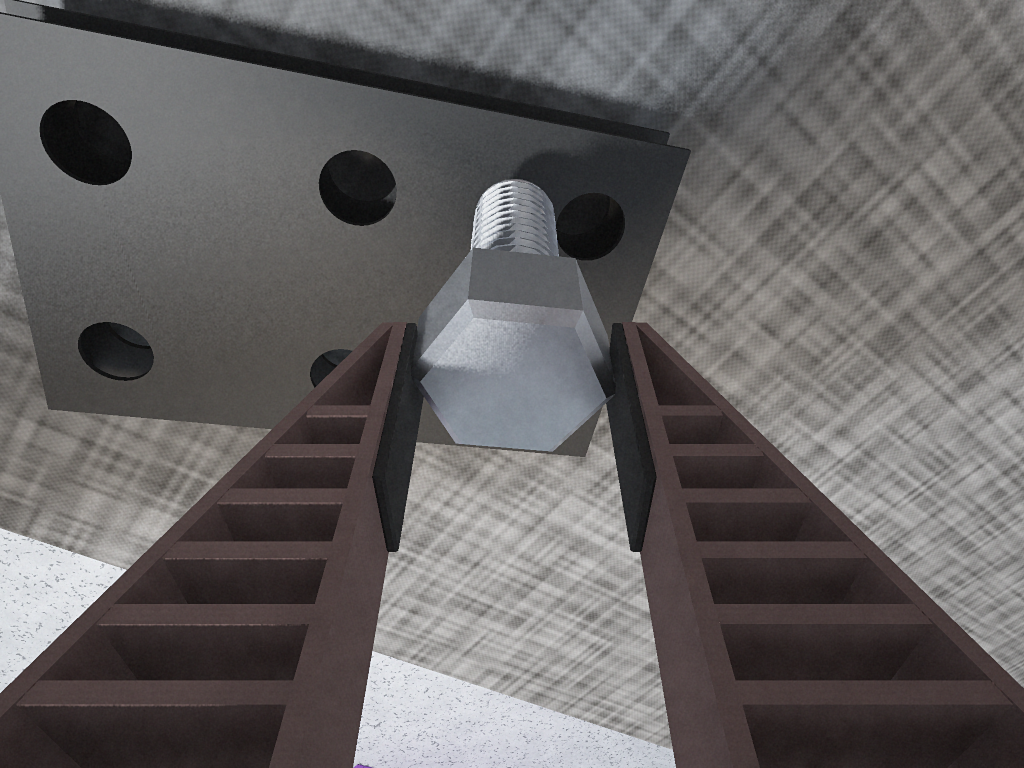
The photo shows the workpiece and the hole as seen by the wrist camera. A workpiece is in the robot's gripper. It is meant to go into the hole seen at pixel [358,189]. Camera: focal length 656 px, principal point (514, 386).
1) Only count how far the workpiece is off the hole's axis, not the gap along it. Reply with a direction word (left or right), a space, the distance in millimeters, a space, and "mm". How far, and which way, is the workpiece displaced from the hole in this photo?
right 31.5 mm

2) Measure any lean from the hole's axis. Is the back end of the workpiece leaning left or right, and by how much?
Left, 6.3°

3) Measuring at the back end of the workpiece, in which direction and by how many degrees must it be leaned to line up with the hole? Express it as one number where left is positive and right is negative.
-6.3°

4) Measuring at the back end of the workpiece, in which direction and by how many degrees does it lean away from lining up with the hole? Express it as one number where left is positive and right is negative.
+6.3°

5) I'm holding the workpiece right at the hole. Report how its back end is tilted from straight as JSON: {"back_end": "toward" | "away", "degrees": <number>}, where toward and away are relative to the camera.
{"back_end": "away", "degrees": 5.0}
